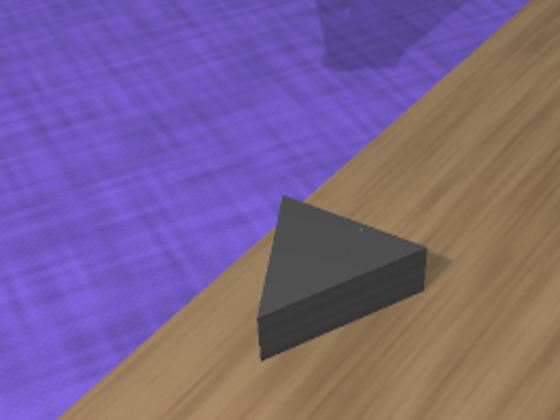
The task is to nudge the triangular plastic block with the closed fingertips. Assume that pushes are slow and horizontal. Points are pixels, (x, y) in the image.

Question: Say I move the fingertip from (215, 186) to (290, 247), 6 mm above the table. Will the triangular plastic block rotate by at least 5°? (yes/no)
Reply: yes
